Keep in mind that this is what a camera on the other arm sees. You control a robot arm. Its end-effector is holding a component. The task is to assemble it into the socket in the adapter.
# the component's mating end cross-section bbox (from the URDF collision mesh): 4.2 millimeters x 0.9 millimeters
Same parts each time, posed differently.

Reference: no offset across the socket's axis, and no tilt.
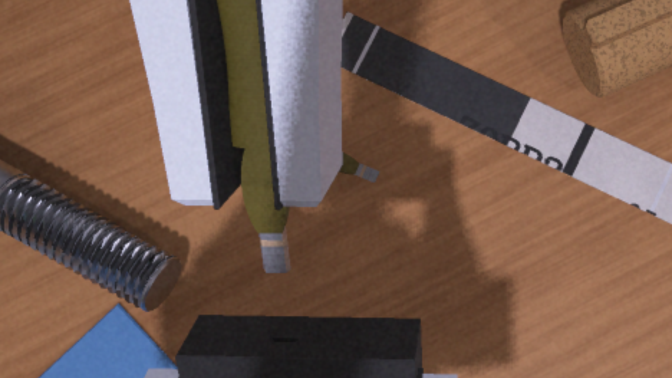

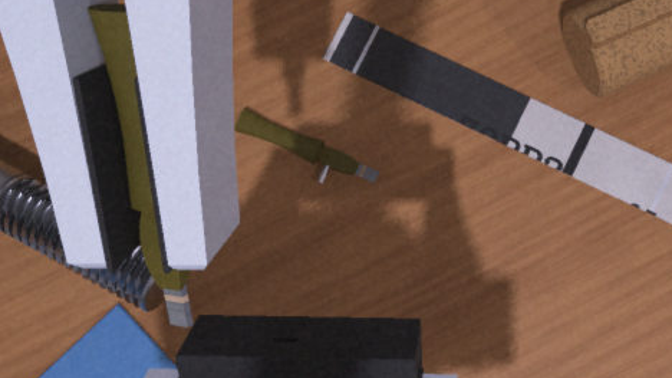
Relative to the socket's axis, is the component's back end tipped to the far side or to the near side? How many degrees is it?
Far side, 0.9 degrees
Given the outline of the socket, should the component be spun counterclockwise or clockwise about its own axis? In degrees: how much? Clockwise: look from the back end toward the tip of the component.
Counterclockwise, 15.5 degrees
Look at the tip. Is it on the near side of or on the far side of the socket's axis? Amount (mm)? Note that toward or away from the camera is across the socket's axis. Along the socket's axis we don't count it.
Far side, 7 mm
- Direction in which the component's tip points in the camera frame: [0.01, 0.88, 0.47]
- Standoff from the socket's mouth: 2 mm

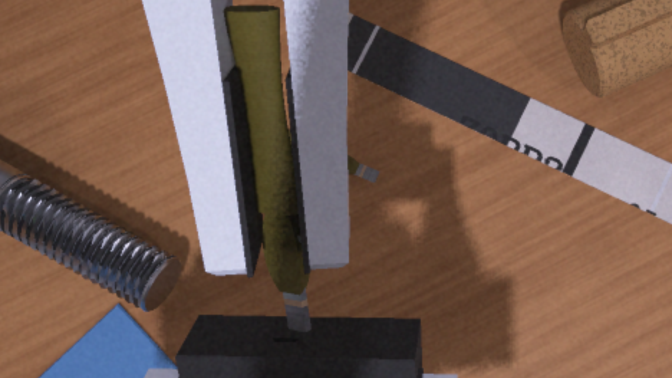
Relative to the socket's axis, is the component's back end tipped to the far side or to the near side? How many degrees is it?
Far side, 2.6 degrees
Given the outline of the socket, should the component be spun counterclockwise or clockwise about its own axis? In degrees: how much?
Counterclockwise, 19.7 degrees
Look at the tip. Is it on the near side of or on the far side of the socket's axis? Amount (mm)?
Near side, 1 mm
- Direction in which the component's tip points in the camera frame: [0.04, 0.89, 0.45]
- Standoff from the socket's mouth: 2 mm

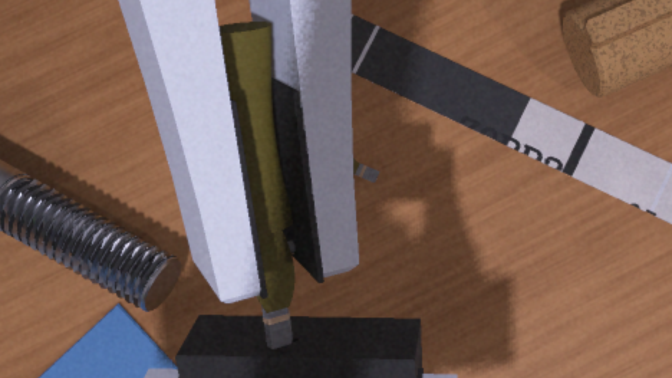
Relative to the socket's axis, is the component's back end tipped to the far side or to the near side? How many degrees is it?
0.0 degrees
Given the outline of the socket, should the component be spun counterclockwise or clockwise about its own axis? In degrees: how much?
Clockwise, 31.5 degrees
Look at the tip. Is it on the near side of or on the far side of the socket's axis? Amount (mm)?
Near side, 2 mm
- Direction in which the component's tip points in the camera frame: [0.01, 0.88, 0.48]
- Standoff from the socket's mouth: 0 mm

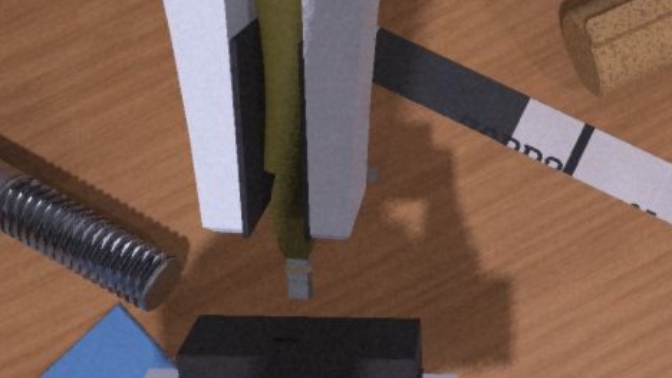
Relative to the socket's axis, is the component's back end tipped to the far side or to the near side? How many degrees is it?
Far side, 4.2 degrees
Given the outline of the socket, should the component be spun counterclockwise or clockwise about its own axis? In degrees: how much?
Counterclockwise, 9.2 degrees
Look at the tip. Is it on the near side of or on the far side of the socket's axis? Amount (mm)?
0 mm
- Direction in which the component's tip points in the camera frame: [-0.02, 0.91, 0.41]
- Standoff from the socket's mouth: 8 mm

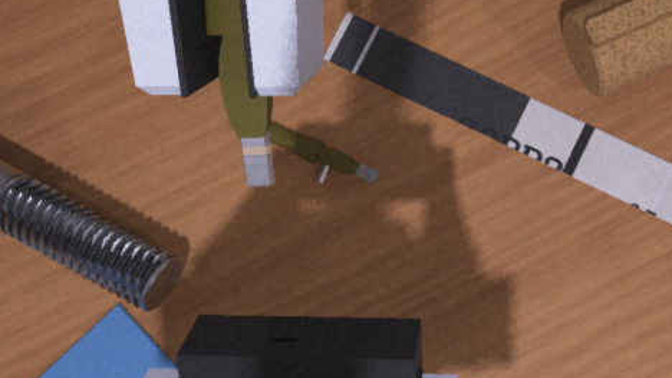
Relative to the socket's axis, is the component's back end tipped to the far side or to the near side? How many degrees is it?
Far side, 8.1 degrees
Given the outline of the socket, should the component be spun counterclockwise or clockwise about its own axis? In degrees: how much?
0.0 degrees
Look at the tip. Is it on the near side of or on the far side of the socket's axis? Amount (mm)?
Near side, 2 mm
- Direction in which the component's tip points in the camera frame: [0.05, 0.93, 0.36]
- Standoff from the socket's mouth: 29 mm

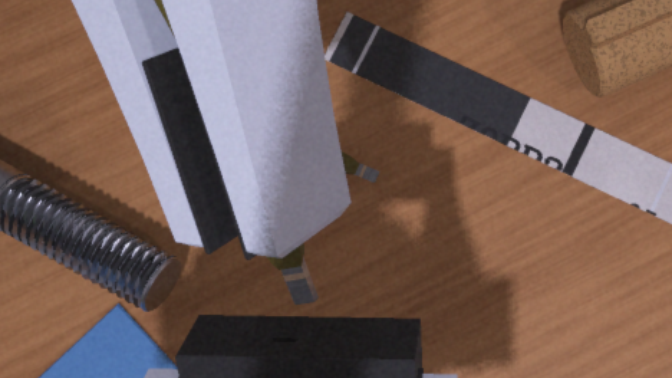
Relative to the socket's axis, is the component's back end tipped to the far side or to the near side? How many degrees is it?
Near side, 0.5 degrees
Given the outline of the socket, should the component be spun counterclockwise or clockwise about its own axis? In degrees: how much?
0.0 degrees
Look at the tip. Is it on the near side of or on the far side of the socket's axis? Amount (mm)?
Near side, 1 mm
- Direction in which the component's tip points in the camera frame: [0.21, 0.83, 0.52]
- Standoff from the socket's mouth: 7 mm

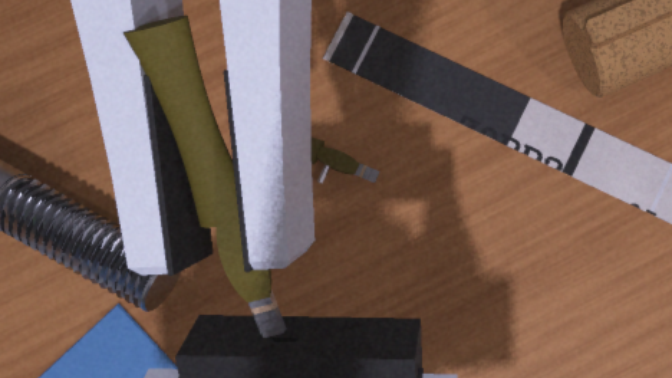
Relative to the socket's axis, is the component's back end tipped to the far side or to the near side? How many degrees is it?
Far side, 3.7 degrees
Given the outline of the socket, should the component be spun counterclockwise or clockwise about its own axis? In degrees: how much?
Clockwise, 9.6 degrees
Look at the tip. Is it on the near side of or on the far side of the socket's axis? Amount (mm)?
0 mm
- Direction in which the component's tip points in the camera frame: [0.21, 0.86, 0.46]
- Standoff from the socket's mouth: 2 mm
